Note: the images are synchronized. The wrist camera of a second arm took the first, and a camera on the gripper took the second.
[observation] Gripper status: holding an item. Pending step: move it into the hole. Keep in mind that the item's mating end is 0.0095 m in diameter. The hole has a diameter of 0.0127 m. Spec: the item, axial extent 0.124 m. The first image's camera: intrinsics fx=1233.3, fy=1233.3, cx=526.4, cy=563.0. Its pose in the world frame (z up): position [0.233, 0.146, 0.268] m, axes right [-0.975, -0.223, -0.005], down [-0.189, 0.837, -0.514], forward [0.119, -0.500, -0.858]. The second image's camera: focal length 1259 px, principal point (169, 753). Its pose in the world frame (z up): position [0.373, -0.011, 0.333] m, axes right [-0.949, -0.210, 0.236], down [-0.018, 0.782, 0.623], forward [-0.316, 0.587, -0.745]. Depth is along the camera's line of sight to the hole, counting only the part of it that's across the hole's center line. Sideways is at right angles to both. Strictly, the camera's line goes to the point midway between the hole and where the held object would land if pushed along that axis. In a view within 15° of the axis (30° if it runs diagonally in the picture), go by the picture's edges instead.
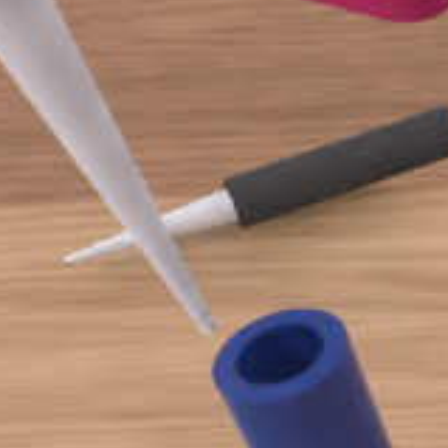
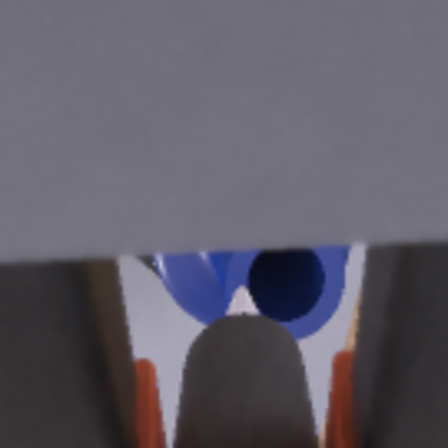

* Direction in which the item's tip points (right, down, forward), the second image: [0.05, -0.51, 0.86]
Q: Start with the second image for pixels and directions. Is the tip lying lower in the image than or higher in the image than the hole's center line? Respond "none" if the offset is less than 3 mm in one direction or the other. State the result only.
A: none
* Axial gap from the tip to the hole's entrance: 0.60 cm
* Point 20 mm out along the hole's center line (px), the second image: (302, 306)
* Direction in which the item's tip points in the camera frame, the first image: [0.28, 0.62, 0.73]
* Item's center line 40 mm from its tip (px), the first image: (40, 54)
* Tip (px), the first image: (209, 329)
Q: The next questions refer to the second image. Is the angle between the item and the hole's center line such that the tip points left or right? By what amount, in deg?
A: Right, 5°
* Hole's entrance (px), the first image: (279, 353)
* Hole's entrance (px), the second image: (285, 281)
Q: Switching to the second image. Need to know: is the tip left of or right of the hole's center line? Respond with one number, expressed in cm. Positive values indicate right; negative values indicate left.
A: -0.77
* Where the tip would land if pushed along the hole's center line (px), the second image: (238, 285)
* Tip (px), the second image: (242, 292)
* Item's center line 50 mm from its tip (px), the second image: (243, 372)
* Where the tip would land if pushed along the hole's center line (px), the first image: (226, 363)
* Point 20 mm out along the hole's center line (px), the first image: (224, 231)
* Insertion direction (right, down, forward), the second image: [-0.04, -0.51, 0.86]
